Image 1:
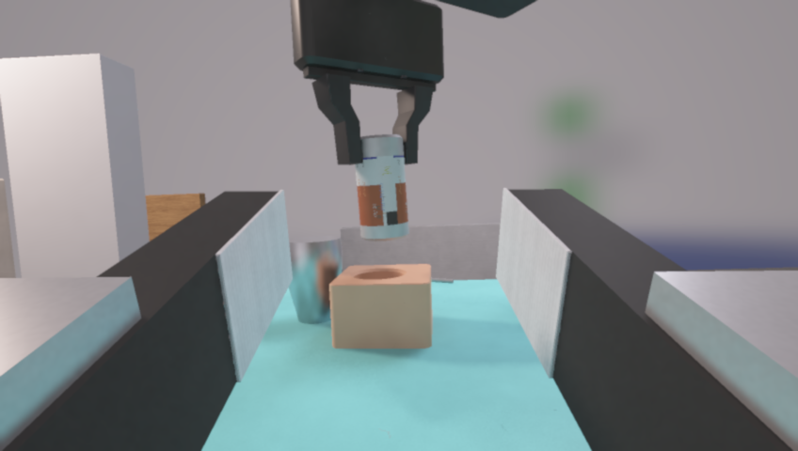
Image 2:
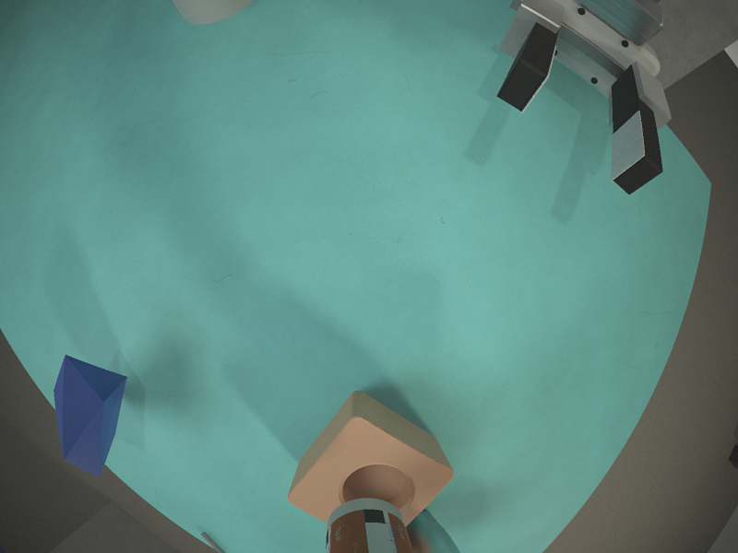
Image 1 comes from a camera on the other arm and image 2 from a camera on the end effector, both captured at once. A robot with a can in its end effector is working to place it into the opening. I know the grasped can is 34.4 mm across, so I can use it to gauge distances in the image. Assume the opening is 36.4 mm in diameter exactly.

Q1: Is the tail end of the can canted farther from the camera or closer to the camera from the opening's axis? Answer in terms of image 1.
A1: closer
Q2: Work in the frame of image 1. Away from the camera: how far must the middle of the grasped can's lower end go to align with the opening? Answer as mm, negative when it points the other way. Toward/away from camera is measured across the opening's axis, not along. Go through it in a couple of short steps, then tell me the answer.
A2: Image 1: leading end at (385, 237), opening at (378, 273)
Image 2: leading end at (365, 523), opening at (377, 494)
Let g be the gap along the axis, d the offset away from image 1's camera, and s the offset to the right in image 1
s ≈ 5.9 mm
In image 1 it looks 25.5 mm out along the axis: 0.98 g + 0.2 d = 25.5
In image 2 it looks 14.3 mm out along the axis: 0.58 g + 0.68 d - 0.44 s = 14.3
Solving: g = 25.4 mm, d = 3.2 mm
Final answer: -3.2
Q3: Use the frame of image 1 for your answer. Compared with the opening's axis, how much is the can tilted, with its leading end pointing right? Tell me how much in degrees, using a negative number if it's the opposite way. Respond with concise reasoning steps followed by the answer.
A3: Leading end at (385, 237)
50 mm back along its center line: (380, 167)
If it were straight, that would be at (382, 167)
The difference has a component of 2.5 px left
At about 1.42 px/mm, that's 2.5 / 1.42 = 1.8 mm
Its tail end leans asin(1.8 / 50) = 2° that way, so its leading end points right
Final answer: +2
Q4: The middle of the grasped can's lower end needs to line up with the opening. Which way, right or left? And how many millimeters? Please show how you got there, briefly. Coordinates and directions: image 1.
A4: Leading end at (385, 237), opening at (378, 273)
Gap along the axis ≈ 25.4 mm
Pushed straight in, it lands at (386, 272)
Its miss has a component of 8.2 px right
Scale that way ≈ 1.39 px/mm
Offset = 8.2 / 1.39 = 5.9 mm
Final answer: left, 5.9 mm
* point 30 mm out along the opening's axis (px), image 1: (376, 231)
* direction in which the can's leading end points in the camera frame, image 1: [0.07, 0.99, 0.13]
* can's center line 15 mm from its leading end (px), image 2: (367, 544)
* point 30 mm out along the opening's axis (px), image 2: (380, 529)
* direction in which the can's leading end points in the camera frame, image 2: [-0.08, 0.05, 1.00]
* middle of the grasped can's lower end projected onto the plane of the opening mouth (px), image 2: (364, 494)
